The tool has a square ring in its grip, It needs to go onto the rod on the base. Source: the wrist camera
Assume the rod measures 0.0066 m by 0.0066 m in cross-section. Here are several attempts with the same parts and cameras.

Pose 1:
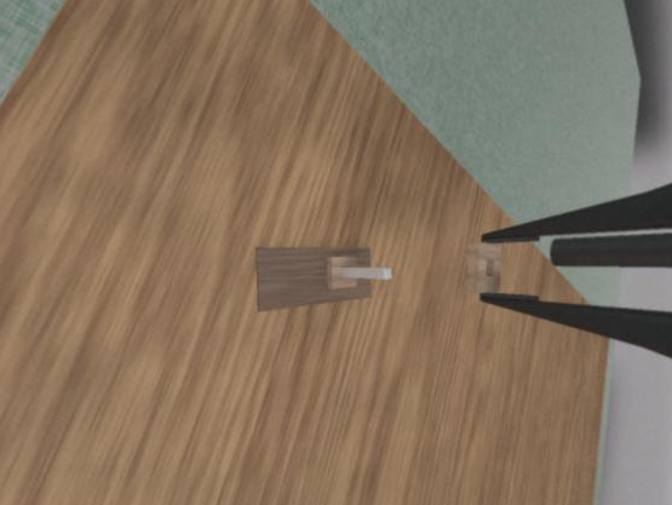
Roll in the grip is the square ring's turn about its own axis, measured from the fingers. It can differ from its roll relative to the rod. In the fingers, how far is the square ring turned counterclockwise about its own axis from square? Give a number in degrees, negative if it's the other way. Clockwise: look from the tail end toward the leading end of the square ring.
0
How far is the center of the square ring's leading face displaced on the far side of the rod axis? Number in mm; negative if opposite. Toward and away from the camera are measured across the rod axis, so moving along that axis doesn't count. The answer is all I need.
0
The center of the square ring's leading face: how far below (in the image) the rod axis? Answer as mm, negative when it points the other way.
-4
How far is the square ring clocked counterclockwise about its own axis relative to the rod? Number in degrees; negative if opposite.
-3
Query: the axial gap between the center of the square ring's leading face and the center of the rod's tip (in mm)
59

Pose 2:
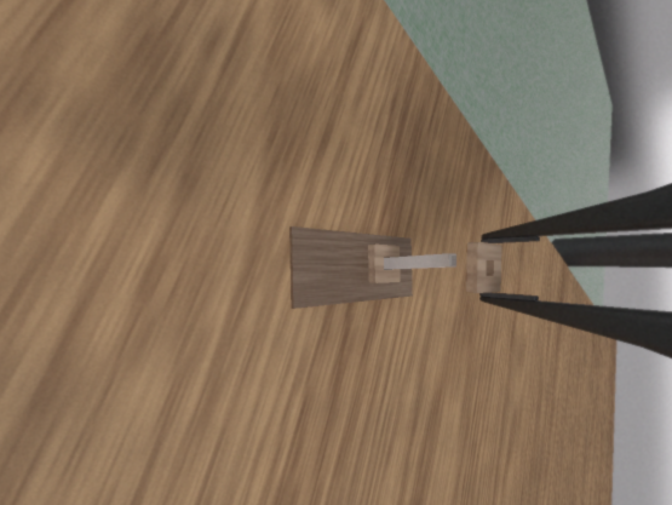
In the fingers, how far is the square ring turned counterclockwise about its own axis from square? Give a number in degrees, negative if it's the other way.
0
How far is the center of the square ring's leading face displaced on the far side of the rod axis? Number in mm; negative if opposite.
1
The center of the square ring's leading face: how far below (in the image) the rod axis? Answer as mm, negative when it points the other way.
4
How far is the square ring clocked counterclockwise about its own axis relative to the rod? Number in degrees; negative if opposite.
-1
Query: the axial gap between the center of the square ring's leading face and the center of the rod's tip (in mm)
12

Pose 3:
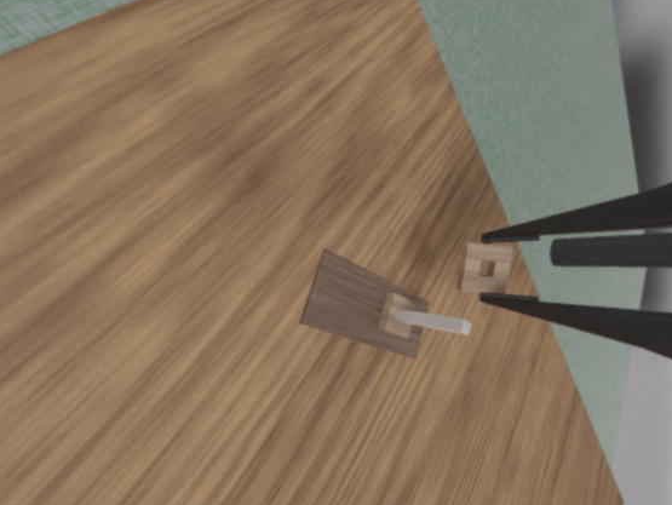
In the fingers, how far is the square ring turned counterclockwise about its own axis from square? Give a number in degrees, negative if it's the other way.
-3
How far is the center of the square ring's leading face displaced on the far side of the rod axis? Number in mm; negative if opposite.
-5
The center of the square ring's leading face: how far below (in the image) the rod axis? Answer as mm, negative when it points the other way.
-30
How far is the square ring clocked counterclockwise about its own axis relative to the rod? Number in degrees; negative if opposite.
20
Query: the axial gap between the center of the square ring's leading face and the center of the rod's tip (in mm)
7

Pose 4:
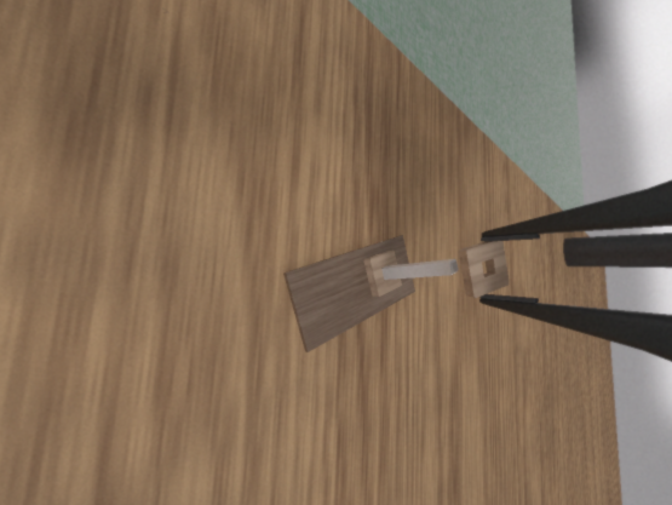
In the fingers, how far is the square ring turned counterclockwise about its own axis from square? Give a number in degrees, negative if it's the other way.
16
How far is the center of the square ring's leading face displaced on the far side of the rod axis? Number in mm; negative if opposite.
4
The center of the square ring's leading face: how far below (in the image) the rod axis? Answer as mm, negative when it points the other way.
1
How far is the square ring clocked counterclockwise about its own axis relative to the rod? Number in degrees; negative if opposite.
-1
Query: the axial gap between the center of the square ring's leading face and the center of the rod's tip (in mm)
11

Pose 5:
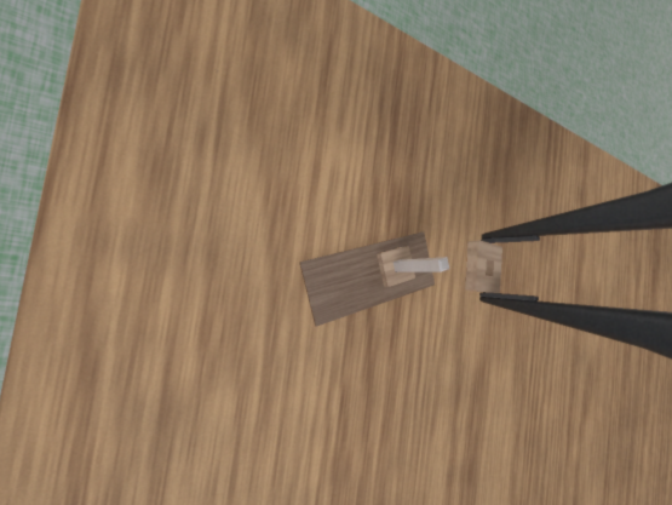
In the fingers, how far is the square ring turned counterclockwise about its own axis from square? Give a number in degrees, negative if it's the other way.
-4
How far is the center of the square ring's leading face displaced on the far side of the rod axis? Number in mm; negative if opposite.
1
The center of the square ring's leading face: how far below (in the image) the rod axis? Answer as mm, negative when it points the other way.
2
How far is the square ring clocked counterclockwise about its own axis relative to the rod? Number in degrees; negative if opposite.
-19
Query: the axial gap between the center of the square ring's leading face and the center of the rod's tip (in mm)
21

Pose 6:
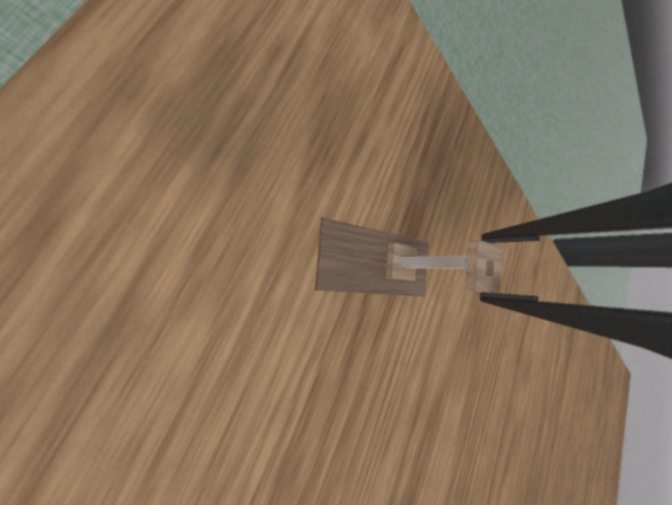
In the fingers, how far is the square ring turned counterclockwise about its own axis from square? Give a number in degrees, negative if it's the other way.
-4
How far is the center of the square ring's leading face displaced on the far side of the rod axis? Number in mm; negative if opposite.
-15
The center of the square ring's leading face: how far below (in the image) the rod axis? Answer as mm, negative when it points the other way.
3
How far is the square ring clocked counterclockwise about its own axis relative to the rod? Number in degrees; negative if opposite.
1
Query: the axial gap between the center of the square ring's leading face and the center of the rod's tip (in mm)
15
